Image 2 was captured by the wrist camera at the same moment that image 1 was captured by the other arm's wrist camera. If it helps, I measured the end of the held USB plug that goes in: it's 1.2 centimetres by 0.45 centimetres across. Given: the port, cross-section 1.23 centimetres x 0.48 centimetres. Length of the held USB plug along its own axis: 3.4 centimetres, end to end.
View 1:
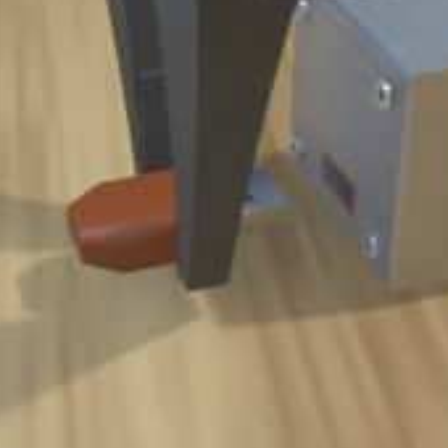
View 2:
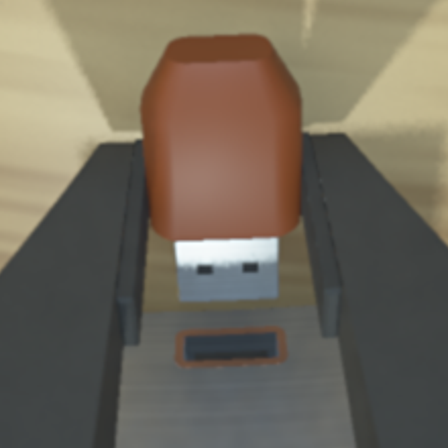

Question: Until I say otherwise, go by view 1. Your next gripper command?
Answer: It's lined up and straight, so slide it straight in.
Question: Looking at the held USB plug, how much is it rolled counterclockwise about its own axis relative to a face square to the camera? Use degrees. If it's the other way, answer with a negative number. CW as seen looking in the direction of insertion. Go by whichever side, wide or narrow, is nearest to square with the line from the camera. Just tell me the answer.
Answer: -36
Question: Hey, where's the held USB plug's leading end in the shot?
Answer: (275, 195)
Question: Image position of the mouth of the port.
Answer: (338, 182)
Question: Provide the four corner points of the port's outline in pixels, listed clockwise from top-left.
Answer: (324, 152), (354, 190), (352, 214), (323, 176)
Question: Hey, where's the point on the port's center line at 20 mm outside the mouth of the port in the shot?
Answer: (224, 205)
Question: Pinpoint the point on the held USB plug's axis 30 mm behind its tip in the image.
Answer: (99, 229)
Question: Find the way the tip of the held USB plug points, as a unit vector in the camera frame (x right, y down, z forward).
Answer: [0.97, -0.19, 0.17]
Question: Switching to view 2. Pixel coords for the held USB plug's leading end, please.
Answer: (228, 289)
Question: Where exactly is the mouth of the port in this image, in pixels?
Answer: (230, 347)
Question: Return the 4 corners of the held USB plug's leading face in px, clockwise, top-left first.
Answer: (179, 278), (276, 274), (278, 299), (179, 303)
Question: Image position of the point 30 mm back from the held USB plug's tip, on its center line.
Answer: (220, 82)
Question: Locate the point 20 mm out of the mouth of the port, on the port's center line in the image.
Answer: (226, 235)
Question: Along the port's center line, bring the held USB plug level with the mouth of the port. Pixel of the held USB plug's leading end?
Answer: (230, 347)
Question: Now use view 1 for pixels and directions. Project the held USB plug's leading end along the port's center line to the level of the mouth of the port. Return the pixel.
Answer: (338, 182)
